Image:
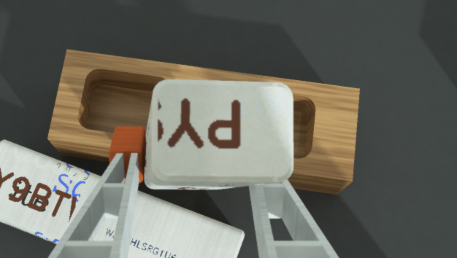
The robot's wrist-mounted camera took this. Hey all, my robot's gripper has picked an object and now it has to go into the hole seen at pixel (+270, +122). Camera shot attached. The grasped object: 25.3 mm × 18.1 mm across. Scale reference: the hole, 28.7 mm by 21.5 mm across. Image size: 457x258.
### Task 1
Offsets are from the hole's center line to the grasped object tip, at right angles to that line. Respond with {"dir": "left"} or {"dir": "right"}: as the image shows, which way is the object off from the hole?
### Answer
{"dir": "left"}

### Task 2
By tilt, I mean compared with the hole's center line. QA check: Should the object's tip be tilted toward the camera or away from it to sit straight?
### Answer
The tip should be tilted 9.0° toward the camera.

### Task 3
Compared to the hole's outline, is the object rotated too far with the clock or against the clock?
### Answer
against

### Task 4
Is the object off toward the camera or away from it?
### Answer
toward

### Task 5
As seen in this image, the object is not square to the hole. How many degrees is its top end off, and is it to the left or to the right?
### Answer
7.4 degrees, to the right
